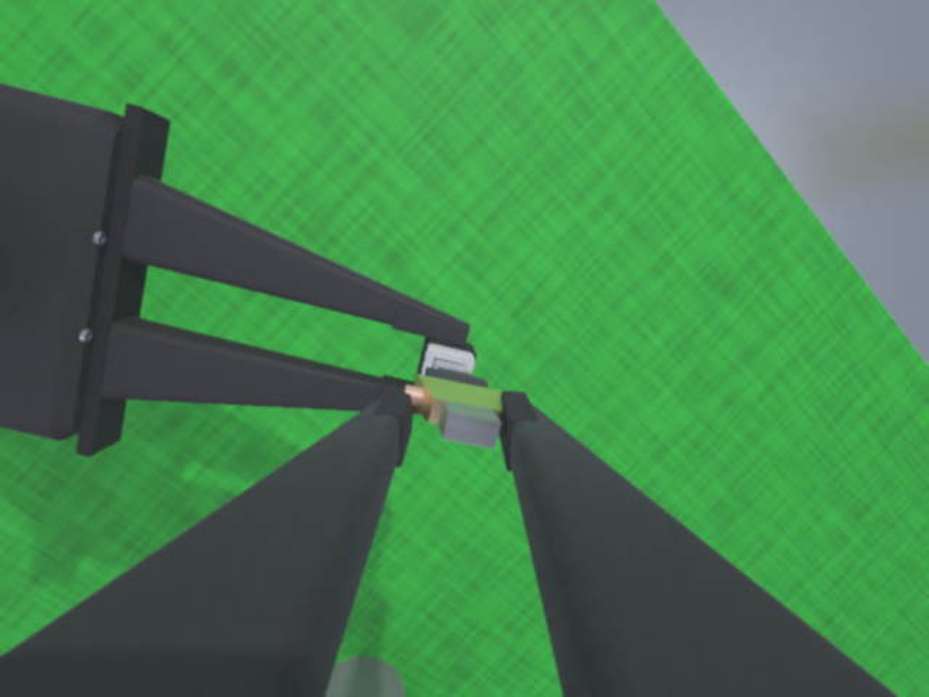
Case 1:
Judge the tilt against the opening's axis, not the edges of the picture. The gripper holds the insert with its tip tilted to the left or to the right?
The tip is tilted to the left.

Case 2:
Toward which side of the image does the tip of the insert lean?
Left

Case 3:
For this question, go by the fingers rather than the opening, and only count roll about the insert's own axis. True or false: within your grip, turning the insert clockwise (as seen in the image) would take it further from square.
True

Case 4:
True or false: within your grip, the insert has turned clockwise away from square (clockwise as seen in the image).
True

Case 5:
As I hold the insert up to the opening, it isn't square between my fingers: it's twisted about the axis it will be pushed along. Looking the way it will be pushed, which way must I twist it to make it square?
Counterclockwise
